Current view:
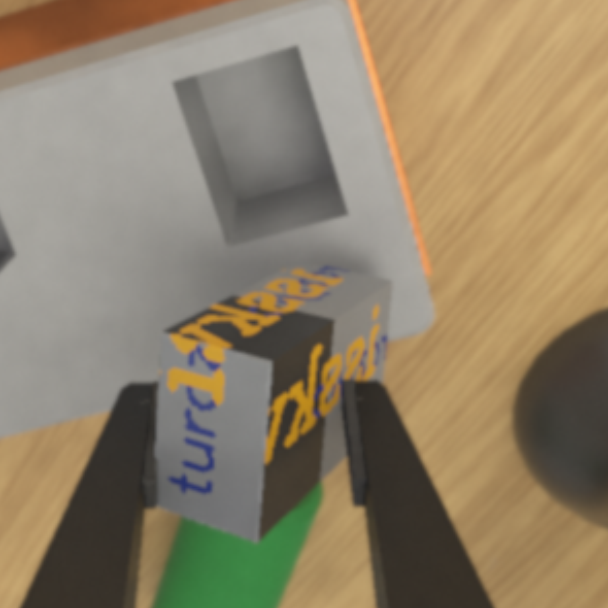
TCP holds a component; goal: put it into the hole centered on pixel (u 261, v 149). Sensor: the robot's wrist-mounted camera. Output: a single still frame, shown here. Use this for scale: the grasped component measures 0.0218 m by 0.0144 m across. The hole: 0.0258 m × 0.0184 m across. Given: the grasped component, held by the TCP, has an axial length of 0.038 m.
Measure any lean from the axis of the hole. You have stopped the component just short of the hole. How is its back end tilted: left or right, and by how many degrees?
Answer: Left, 25°
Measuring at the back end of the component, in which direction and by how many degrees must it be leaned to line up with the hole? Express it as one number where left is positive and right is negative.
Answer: -25°
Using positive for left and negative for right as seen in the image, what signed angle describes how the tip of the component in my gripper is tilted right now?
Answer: -25°
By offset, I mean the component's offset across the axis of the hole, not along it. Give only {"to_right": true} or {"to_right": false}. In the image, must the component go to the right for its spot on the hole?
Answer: {"to_right": false}
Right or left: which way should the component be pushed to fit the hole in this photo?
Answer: It should be pushed to the left.
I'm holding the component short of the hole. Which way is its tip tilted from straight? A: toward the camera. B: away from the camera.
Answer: B
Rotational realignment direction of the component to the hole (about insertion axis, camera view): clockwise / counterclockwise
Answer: counterclockwise
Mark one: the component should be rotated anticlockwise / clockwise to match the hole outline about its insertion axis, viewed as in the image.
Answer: anticlockwise
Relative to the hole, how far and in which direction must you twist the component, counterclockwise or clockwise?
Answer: Twist it 19° counterclockwise.
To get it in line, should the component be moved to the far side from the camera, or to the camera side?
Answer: To the camera side, 27 mm.
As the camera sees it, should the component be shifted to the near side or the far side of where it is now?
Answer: the near side
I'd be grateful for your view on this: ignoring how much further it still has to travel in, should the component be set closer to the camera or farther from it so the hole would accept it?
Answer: closer
